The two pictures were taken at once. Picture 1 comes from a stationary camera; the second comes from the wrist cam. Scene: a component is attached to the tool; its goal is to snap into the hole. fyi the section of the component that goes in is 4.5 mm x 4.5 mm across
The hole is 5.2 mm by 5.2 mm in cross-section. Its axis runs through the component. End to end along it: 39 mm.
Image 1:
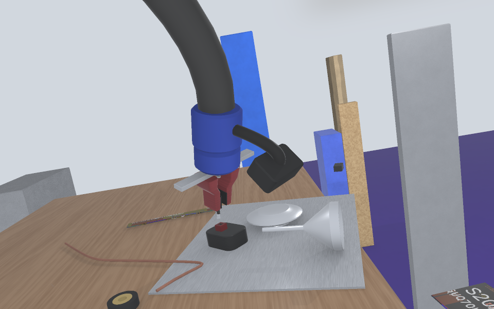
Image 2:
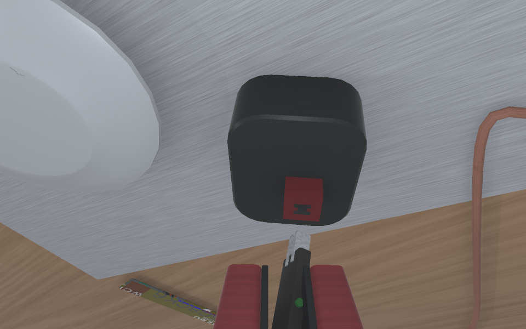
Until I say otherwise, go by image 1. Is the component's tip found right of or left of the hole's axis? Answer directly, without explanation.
Left
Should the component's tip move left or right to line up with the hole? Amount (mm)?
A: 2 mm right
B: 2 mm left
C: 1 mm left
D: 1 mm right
A
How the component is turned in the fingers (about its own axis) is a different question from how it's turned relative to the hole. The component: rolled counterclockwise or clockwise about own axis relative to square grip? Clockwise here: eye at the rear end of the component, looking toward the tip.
Clockwise
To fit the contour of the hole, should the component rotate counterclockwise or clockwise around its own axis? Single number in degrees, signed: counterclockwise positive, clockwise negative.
25
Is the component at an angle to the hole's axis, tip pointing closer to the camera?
Yes
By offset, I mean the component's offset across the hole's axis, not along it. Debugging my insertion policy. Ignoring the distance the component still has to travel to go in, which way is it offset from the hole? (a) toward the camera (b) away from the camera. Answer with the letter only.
b
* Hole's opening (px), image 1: (220, 224)
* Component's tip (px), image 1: (218, 218)
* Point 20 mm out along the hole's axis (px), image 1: (217, 209)
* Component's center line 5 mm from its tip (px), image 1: (217, 214)
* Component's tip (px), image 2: (300, 235)
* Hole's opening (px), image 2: (302, 209)
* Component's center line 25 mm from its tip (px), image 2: (287, 320)
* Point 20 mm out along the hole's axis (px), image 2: (300, 270)
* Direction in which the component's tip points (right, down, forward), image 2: [0.20, -0.73, 0.66]
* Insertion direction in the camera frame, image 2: [0.09, -0.73, 0.67]
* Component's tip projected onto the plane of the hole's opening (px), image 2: (301, 214)
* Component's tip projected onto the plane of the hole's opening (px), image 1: (219, 223)
